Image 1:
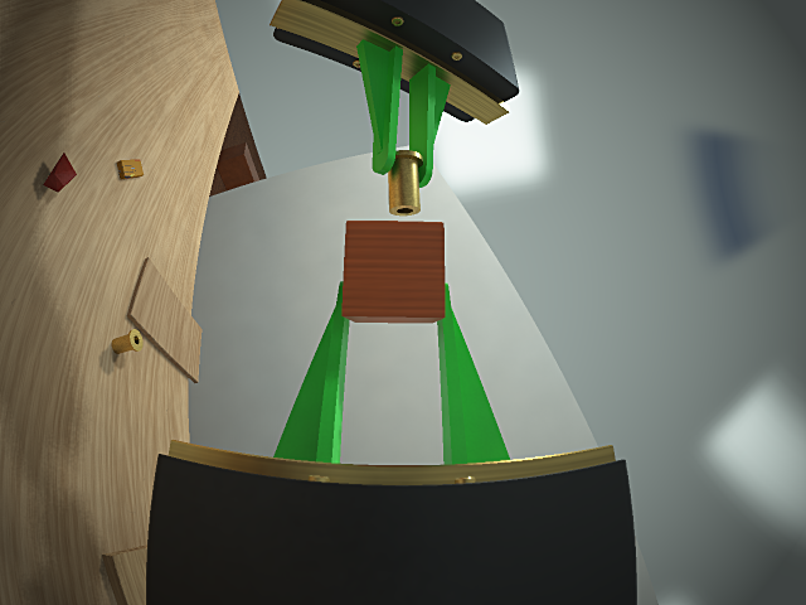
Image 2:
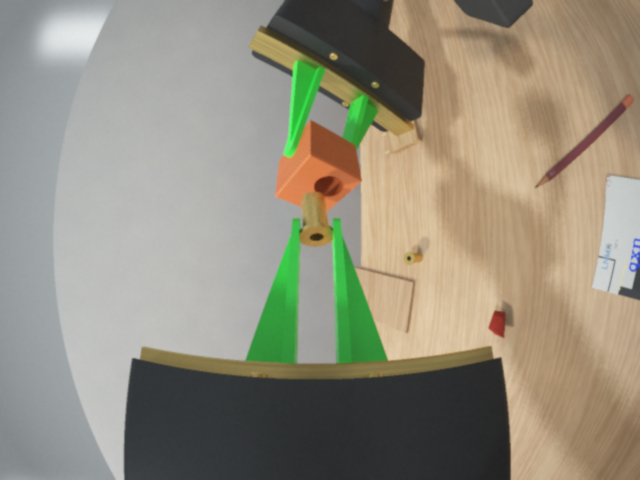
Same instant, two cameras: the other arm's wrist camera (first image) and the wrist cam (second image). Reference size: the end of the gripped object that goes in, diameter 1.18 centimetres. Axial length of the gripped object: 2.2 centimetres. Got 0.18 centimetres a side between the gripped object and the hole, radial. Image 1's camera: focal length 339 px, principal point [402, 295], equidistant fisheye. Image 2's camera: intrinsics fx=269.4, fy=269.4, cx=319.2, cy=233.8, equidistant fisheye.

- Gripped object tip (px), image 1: [404, 210]
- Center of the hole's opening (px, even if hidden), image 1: [384, 232]
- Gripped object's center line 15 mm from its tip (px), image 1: [403, 174]
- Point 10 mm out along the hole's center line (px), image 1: [385, 206]
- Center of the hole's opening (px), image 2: [328, 186]
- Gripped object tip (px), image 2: [313, 199]
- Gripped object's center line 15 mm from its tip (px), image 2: [315, 224]
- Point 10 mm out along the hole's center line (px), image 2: [329, 201]
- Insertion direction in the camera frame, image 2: [-0.02, -0.83, 0.56]
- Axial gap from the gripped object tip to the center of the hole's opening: 10 mm
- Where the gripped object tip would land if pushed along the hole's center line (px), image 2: [312, 185]
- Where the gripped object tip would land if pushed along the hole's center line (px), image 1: [404, 235]
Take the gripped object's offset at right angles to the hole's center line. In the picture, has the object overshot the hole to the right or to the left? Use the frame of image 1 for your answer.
It has overshot to the right.
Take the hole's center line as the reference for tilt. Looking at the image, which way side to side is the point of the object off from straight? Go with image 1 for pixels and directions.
Right
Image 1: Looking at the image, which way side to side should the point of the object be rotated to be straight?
Left
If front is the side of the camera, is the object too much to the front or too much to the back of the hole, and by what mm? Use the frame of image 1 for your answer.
Too much to the back, 4 mm.
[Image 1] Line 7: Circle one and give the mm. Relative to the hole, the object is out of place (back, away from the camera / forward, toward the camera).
Back, away from the camera, 4 mm
